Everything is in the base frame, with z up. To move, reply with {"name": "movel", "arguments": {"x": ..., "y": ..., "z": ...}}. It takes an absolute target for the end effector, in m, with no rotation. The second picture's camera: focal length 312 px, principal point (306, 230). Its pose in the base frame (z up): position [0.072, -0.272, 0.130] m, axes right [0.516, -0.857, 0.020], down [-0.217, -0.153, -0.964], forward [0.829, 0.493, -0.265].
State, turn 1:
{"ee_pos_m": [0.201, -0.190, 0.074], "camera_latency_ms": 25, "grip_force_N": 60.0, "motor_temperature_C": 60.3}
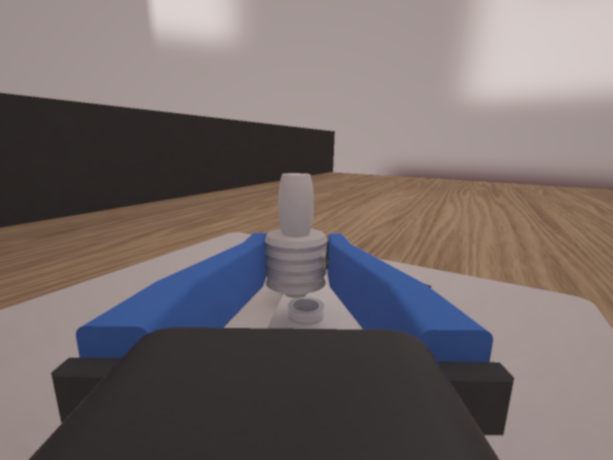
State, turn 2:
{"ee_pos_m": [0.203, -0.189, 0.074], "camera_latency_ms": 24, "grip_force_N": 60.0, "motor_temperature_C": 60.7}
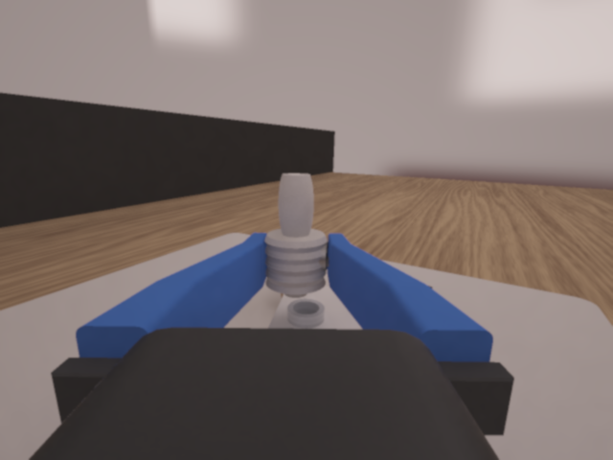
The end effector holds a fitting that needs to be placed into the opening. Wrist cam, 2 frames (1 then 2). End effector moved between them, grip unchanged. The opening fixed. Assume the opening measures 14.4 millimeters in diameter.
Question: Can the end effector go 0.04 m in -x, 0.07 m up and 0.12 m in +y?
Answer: {"name": "movel", "arguments": {"x": 0.163, "y": -0.069, "z": 0.144}}
